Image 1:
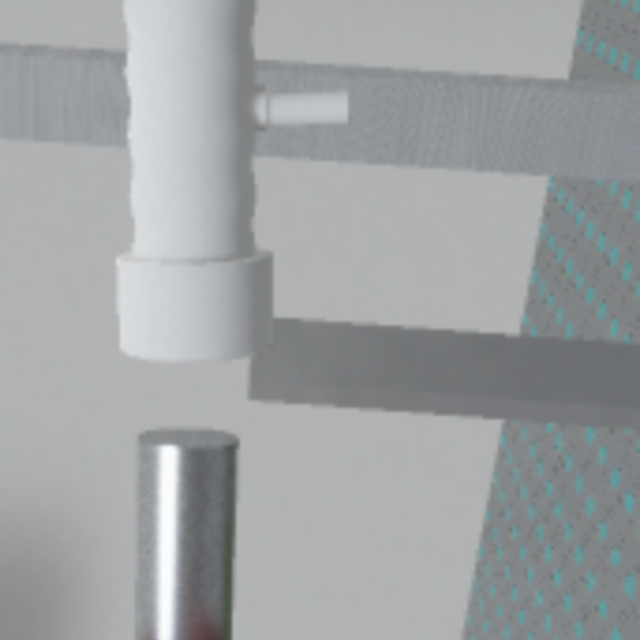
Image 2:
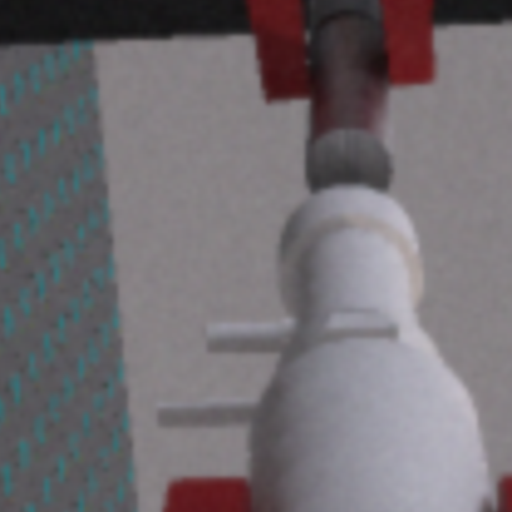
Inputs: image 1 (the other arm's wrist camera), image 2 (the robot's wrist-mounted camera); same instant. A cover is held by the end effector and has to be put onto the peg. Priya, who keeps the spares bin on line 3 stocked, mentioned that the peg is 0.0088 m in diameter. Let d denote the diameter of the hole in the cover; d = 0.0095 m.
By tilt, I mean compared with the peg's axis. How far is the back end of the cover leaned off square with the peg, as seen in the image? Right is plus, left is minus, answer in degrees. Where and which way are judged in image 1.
-2°
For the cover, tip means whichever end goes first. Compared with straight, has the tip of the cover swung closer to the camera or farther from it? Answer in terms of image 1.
farther
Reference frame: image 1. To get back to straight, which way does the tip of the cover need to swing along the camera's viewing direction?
Toward the camera
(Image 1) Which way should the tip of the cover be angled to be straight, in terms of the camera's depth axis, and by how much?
Toward the camera, 3°
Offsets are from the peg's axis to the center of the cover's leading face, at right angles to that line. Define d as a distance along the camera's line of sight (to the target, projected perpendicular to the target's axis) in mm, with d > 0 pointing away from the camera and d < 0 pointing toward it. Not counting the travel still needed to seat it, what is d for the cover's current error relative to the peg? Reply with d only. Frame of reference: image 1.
5.4
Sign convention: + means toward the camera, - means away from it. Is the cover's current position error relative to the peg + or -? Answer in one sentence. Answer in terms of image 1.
The error is -.
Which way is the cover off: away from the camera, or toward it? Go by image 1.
away
